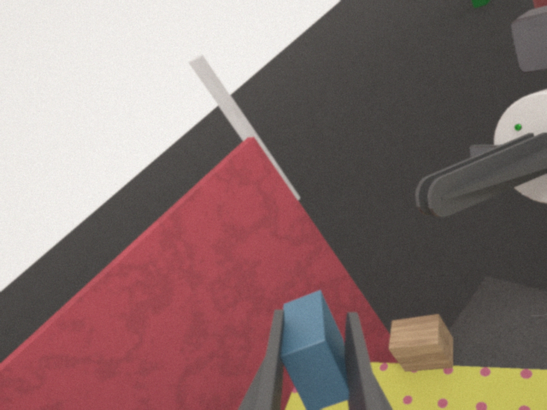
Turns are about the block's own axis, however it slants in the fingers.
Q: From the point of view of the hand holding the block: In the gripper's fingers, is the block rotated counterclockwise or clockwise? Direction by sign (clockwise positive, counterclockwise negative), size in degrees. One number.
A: -24

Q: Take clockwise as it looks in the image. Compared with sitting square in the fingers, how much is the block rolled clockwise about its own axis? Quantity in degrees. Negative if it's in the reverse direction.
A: -24

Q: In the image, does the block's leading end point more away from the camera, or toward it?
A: away
